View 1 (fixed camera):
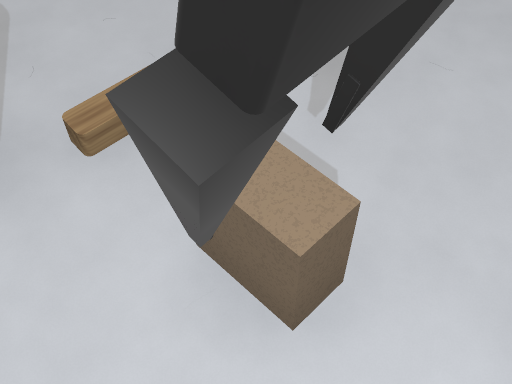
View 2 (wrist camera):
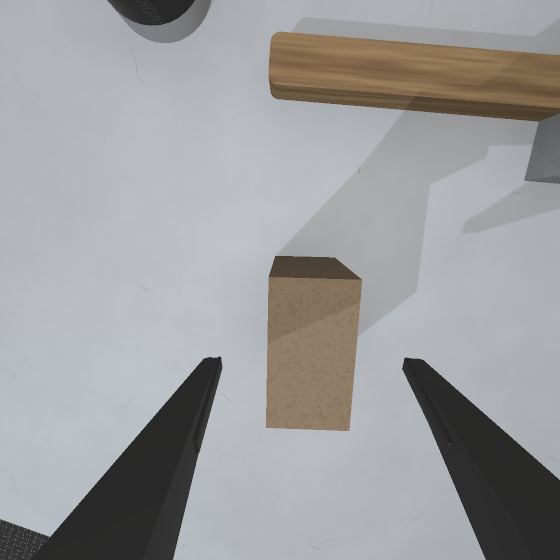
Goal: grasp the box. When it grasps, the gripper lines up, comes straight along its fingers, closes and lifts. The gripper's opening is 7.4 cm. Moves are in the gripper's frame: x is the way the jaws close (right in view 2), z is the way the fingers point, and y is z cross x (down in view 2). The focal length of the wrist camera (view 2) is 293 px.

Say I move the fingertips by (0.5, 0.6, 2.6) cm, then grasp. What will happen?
It's held firmly, and lifts cleanly.

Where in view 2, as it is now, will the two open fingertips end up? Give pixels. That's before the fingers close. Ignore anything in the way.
(244, 335) and (393, 335)

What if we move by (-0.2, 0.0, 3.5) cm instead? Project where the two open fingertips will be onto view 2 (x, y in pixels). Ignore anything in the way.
(231, 314) and (374, 315)

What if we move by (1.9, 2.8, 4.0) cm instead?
(273, 349) and (403, 350)

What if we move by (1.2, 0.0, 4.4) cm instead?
(260, 305) and (397, 306)

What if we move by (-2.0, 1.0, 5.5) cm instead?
(208, 310) and (332, 310)

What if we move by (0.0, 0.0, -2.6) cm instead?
(206, 416) and (431, 419)

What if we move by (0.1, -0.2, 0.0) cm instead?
(223, 357) and (406, 358)

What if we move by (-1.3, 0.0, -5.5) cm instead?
(125, 517) and (429, 523)
